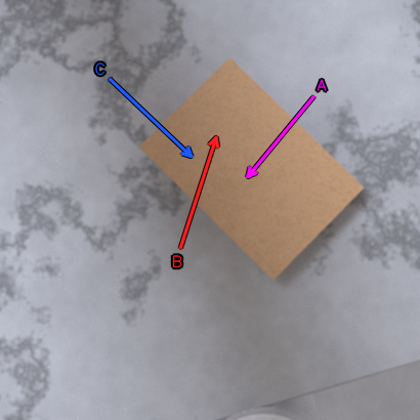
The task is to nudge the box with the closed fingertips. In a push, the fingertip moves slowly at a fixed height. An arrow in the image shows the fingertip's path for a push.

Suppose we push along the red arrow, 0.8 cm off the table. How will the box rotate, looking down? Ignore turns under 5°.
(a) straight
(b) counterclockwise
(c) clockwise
c
